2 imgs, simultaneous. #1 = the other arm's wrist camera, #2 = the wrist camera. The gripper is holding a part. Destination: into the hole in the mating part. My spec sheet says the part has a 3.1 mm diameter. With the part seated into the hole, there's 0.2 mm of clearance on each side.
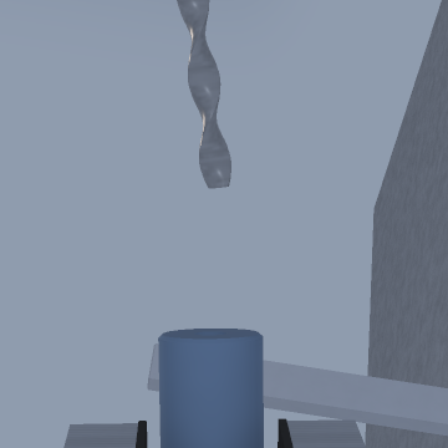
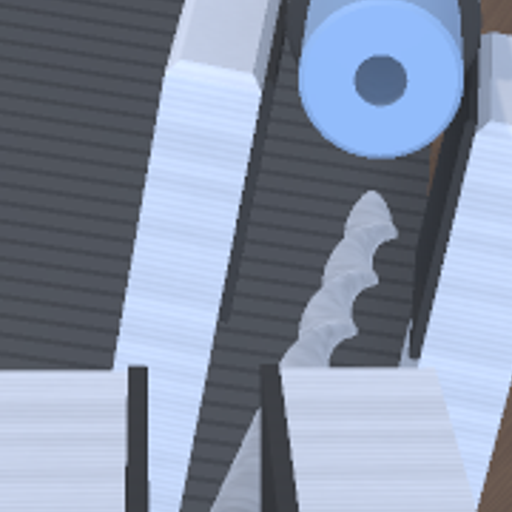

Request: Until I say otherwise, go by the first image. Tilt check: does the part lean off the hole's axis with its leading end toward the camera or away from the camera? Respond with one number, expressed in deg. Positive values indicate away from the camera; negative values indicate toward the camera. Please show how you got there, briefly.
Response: If it were straight, the part would be seen about 91° from end-on
It's seen about 87° from end-on
Its rear end leans 91 - 87 = 4° toward the camera, so its leading end points away from the camera
Answer: 4
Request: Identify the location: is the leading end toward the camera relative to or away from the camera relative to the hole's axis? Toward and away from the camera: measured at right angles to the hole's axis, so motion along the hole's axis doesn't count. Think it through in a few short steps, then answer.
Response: The first image: leading end at [218, 187], hole at [210, 333]
The second image: leading end at [378, 213], hole at [380, 80]
Let g be the gap along the axis, d the offset away from the first image's camera, and s the offset to the right in the first image
s ≈ 1.0 mm
In the first image it looks 14.3 mm out along the axis: 0.99 g + 0.11 d = 14.3
In the second image it looks 8.0 mm out along the axis: 0.26 g - 0.95 d + 0.17 s = 8.0
Solving: g = 14.9 mm, d = -4.2 mm
Answer: toward
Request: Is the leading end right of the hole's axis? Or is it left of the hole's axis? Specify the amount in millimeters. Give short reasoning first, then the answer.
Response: Leading end at [218, 187], hole at [210, 333]
Gap along the axis ≈ 14.8 mm
Pushed straight in, it lands at [220, 337]
Its miss has a component of 9.8 px right
Scale that way ≈ 9.84 px/mm
Offset = 9.8 / 9.84 = 1.0 mm
Answer: 1.0 mm right
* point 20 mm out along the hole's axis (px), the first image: [208, 136]
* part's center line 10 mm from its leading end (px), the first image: [204, 83]
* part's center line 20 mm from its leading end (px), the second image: [323, 337]
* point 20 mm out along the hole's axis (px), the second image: [376, 171]
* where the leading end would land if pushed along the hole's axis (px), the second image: [381, 143]
